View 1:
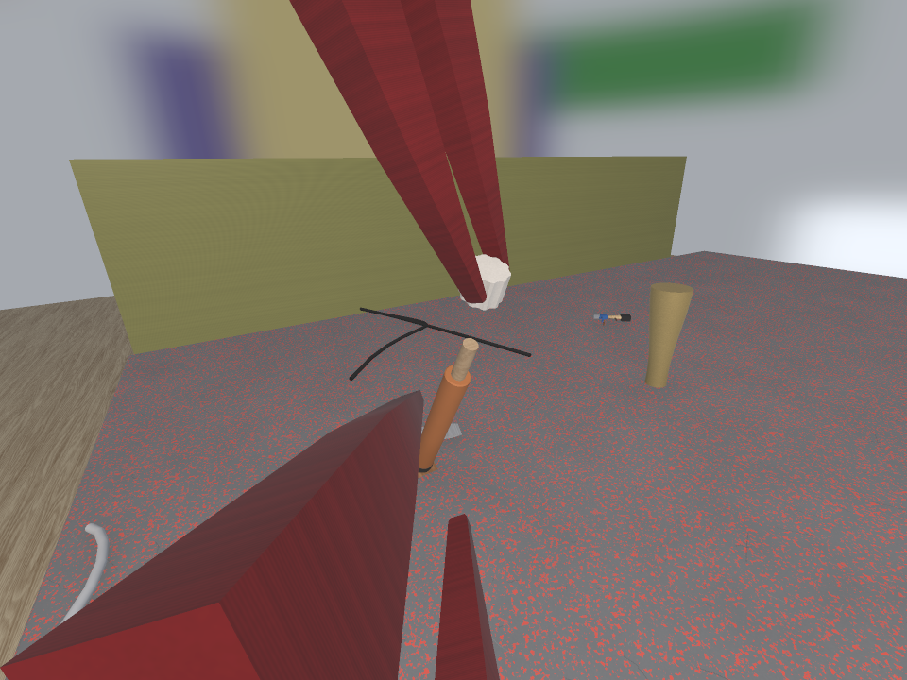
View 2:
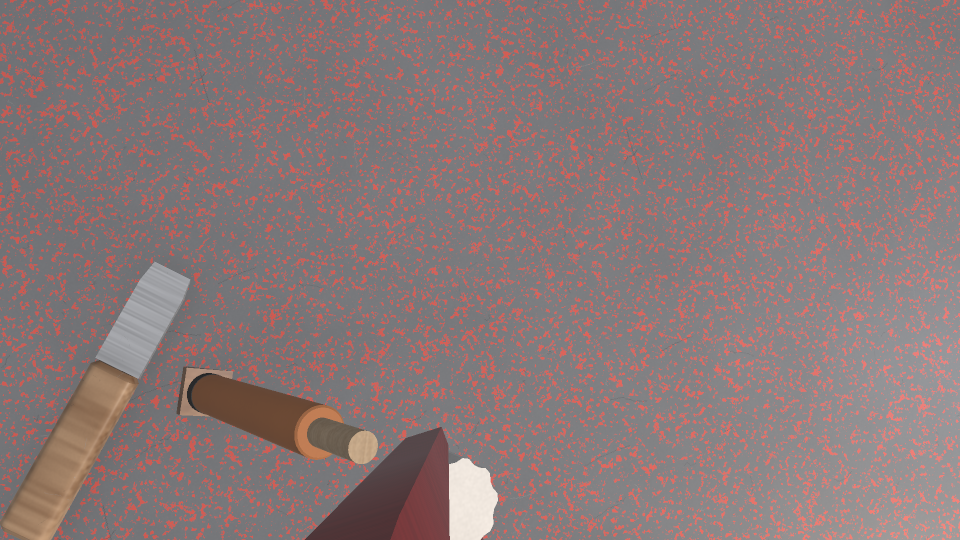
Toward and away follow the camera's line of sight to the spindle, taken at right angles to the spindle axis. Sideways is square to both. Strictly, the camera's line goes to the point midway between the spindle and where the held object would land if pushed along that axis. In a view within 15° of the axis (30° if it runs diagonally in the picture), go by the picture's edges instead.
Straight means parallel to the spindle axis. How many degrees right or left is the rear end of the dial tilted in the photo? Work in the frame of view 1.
4° left.
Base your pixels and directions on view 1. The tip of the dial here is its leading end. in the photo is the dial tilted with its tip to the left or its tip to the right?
right
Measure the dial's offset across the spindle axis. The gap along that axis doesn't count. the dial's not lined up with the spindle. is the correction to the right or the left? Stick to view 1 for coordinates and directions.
to the right
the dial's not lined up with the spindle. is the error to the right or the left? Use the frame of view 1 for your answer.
to the left
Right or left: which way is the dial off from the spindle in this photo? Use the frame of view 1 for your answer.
It's off to the left.
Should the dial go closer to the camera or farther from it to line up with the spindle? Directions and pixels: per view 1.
Farther
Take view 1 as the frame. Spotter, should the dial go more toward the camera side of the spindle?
No
